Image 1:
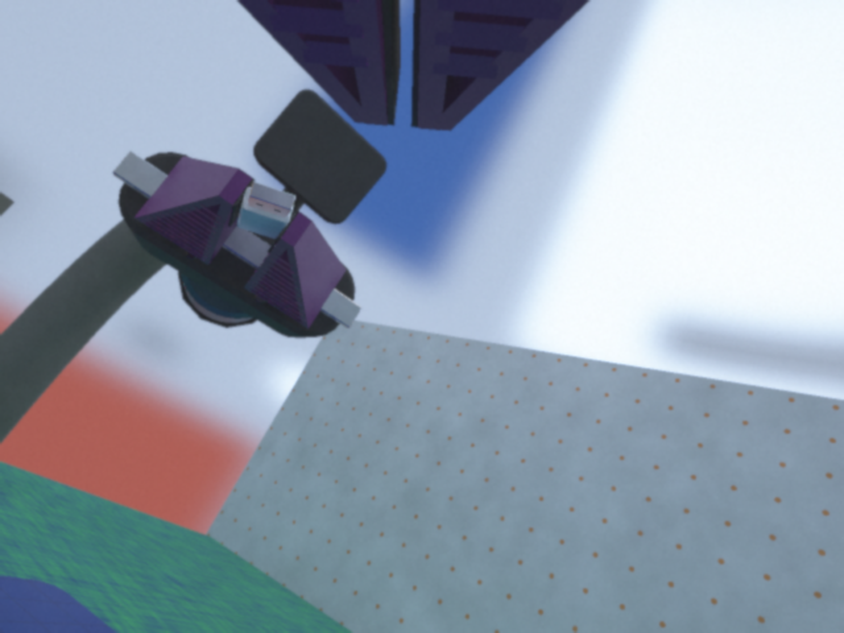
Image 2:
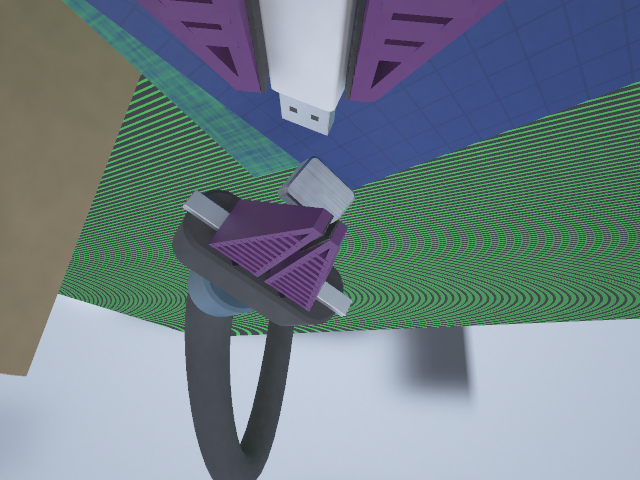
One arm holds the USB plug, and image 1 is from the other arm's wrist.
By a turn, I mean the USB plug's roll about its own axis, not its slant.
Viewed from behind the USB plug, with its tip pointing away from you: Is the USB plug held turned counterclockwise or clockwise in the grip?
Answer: Clockwise
